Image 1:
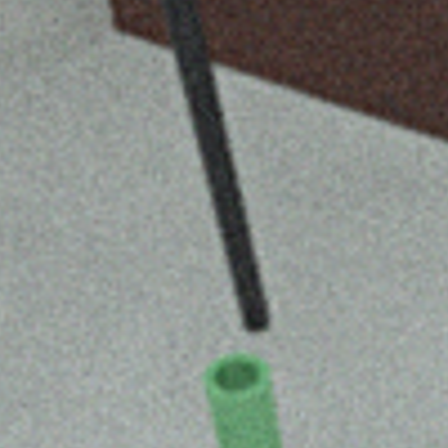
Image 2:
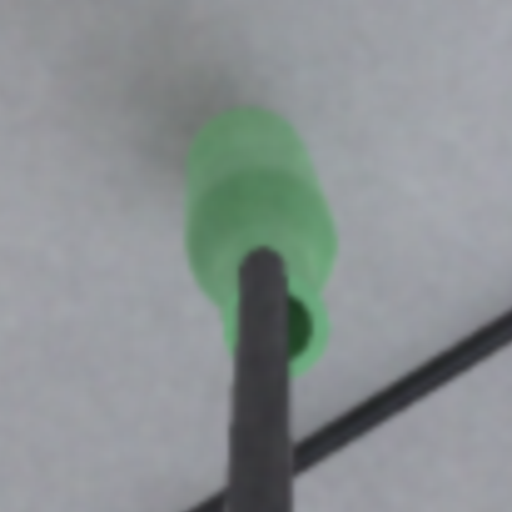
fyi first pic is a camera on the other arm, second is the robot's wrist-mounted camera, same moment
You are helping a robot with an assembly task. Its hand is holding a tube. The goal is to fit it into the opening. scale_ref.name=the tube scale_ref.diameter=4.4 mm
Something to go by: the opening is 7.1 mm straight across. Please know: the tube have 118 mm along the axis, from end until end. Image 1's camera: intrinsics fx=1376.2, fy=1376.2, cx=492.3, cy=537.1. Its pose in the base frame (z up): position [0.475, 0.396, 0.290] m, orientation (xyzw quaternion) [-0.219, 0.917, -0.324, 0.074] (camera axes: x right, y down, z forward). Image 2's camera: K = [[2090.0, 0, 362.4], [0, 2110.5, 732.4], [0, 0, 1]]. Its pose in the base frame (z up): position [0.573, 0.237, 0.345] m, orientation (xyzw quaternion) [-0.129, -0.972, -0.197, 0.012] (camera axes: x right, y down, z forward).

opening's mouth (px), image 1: [236, 375]
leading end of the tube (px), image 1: [257, 324]
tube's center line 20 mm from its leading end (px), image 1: [231, 218]
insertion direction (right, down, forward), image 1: [-0.01, 0.63, 0.78]
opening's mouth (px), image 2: [276, 328]
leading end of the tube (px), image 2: [263, 270]
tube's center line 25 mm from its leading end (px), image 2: [262, 337]
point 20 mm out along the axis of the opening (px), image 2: [284, 374]
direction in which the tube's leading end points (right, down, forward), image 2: [-0.04, -0.42, 0.91]
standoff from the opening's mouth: 5.3 mm
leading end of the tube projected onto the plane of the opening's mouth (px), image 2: [261, 260]
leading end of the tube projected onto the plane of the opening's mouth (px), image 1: [261, 349]

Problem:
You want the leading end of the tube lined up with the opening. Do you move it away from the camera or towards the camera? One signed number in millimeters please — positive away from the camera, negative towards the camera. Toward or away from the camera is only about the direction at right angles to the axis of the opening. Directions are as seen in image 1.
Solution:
-4.8

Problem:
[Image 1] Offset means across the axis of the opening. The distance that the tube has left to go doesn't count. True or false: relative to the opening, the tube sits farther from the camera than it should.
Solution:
True

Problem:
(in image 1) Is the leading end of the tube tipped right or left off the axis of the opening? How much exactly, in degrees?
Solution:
3° right

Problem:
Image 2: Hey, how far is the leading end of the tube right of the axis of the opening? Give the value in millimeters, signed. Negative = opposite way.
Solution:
-1.3
